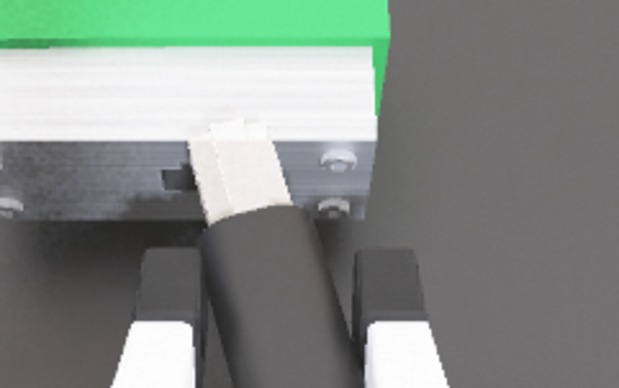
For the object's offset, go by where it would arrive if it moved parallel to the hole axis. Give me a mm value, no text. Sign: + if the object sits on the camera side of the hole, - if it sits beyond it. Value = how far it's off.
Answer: 15.8
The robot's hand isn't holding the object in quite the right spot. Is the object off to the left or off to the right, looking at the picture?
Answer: It's off to the right.
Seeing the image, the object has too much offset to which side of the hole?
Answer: The right
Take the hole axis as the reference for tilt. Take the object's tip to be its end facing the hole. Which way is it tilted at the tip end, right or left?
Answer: left
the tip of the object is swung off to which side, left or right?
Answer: left
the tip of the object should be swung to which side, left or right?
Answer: right
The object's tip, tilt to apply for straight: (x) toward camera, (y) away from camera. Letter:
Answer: x
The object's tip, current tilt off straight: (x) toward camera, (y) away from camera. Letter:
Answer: y
